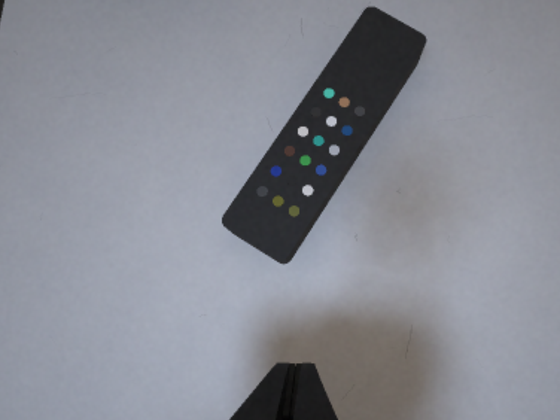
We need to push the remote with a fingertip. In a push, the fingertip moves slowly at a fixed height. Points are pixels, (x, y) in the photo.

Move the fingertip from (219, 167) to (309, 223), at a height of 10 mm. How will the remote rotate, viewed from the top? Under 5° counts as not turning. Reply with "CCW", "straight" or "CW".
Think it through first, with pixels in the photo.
In the photo, it goes mostly right.
The center of mass is at (328, 134).
The push's line passes below the center of mass.
Pushing right, below the center of mass, turns it counterclockwise.
Answer: CCW
